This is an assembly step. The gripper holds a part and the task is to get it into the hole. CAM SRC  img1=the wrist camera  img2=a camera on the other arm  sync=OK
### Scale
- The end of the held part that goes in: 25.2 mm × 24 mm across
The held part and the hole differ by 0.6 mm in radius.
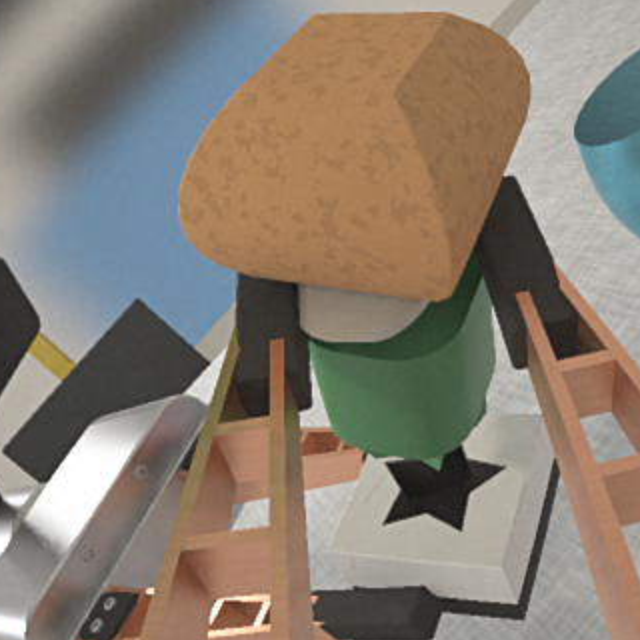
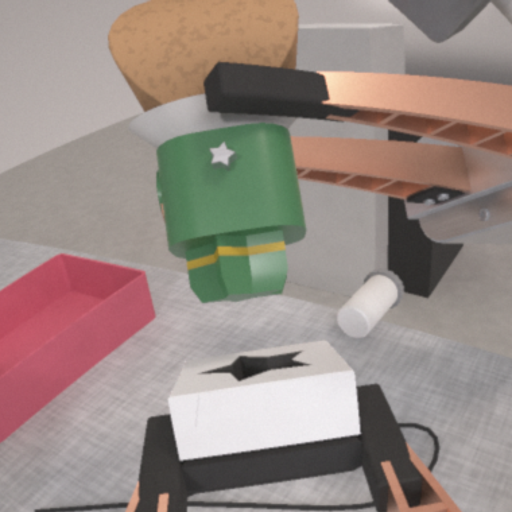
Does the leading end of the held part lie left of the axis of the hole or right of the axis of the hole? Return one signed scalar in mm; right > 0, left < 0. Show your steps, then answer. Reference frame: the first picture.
Tip at [422, 430], hole at [437, 482]
Gap along the axis ≈ 16.8 mm
Pushed straight in, it lands at [444, 480]
Its miss has a component of 6.9 px right
Scale that way ≈ 4.71 px/mm
Offset = 6.9 / 4.71 = 1.5 mm
Final answer: 1.5

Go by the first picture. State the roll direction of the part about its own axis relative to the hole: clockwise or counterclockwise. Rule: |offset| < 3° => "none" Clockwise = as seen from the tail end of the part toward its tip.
none

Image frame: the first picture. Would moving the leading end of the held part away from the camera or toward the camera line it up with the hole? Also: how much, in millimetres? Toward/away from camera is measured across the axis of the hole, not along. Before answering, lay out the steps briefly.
The first picture: tip at [422, 430], hole at [437, 482]
The second picture: tip at [246, 296], hole at [258, 364]
Let g be the gap along the axis, d the offset away from the first picture's camera, and s the offset to the right in the first picture
s ≈ 1.5 mm
In the first picture it looks 10.7 mm out along the axis: 0.66 g + 0.75 d = 10.7
In the second picture it looks 16.7 mm out along the axis: 0.98 g - 0.12 d + 0.17 s = 16.7
Solving: g = 16.7 mm, d = -0.5 mm
Final answer: Away, 0.5 mm

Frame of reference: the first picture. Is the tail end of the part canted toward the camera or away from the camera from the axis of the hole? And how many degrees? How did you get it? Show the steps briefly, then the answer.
If it were straight, the part would be seen about 45° from end-on
It's seen about 39° from end-on
Its tail end leans 45 - 39 = 6° toward the camera, so its tip points away from the camera
Final answer: Toward, 6°

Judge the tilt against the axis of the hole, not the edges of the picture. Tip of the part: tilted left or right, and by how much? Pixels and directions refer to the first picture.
Left by 8°

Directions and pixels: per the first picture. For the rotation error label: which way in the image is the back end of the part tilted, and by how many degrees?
Right, 8°
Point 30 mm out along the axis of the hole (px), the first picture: [394, 387]
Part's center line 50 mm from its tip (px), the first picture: [384, 232]
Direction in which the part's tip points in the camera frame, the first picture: [0.17, 0.81, 0.56]
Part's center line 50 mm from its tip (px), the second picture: [218, 109]
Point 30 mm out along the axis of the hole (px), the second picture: [239, 242]
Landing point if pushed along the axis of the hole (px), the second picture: [256, 363]

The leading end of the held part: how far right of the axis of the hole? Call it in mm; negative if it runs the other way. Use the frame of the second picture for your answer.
-0.4
